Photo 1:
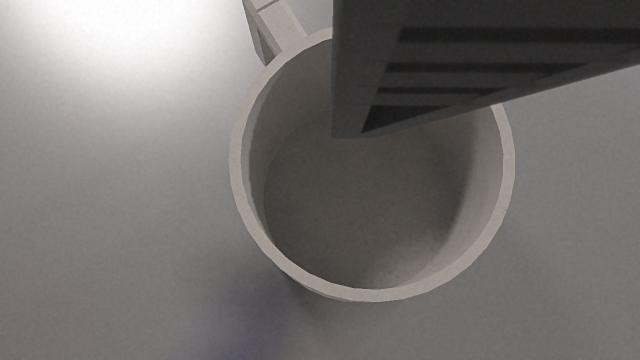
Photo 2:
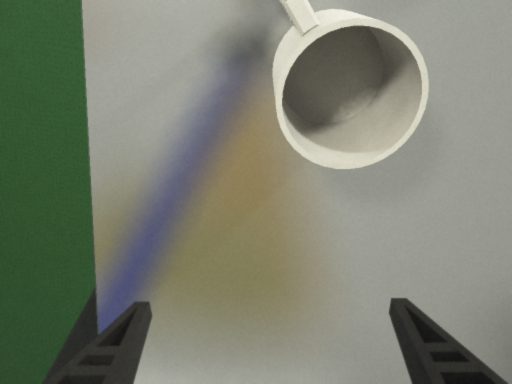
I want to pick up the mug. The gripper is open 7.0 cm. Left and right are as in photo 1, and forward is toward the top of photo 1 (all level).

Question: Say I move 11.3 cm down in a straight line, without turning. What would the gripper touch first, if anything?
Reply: Nothing
